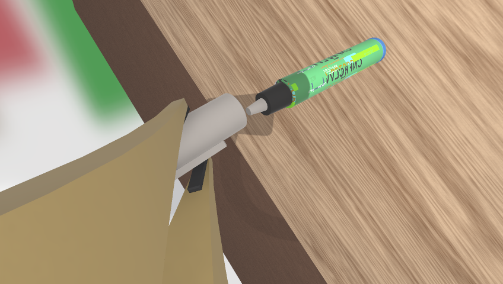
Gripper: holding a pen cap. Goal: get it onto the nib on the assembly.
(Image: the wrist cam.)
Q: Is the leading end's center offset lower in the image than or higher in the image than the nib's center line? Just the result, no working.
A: Higher
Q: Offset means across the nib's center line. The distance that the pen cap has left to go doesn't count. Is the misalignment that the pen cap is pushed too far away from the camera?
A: Yes
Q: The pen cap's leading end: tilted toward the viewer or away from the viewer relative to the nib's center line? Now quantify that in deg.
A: Toward, 2°
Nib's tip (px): (248, 111)
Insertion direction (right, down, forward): [0.77, -0.43, 0.47]
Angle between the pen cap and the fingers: 53°
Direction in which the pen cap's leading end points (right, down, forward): [0.75, -0.51, 0.43]
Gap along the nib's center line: 2.9 mm
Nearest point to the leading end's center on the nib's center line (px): (242, 114)
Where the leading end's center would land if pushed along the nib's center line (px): (240, 107)
